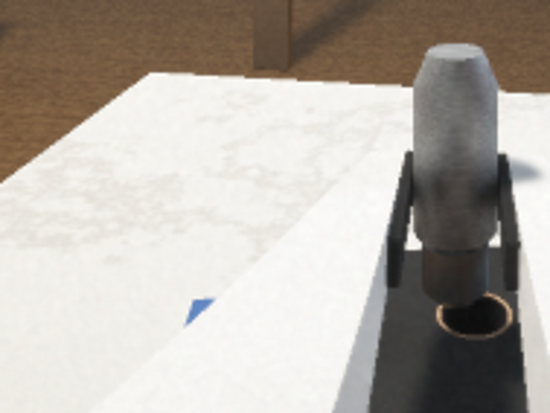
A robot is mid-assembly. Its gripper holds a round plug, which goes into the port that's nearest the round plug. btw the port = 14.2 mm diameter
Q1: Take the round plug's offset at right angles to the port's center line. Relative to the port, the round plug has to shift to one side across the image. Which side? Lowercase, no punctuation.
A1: right
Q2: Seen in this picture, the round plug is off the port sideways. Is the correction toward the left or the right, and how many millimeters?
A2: Toward the right, 4.0 mm
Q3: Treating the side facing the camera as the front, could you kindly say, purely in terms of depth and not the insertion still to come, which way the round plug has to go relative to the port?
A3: Toward the back
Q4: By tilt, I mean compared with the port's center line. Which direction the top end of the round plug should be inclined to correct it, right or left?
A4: It should be inclined to the right.
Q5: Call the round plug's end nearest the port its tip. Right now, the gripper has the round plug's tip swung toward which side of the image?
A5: Right
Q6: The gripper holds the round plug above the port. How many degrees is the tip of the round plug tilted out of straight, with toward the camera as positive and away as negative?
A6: +2°
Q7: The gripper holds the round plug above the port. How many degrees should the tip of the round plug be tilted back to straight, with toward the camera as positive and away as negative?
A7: -2°
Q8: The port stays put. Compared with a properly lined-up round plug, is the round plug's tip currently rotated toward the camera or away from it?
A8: The tip is rotated 2° toward the camera.
